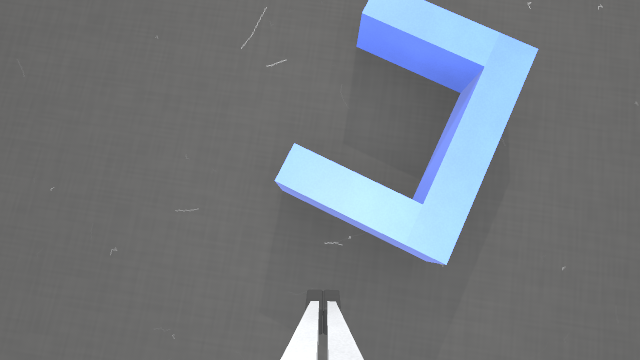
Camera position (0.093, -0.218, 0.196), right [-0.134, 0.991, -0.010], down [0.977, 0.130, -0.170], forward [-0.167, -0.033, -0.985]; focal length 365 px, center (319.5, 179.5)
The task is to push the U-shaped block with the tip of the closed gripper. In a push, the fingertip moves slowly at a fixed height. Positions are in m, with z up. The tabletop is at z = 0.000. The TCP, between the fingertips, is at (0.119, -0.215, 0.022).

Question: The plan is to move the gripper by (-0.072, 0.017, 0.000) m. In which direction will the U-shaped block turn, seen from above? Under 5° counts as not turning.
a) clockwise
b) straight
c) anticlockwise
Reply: a

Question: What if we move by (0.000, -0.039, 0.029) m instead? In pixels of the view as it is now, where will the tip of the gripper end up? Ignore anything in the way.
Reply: (222, 299)

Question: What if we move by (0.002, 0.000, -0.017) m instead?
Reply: (322, 299)

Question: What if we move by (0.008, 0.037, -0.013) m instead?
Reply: (396, 324)

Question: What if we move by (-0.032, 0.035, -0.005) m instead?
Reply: (403, 242)
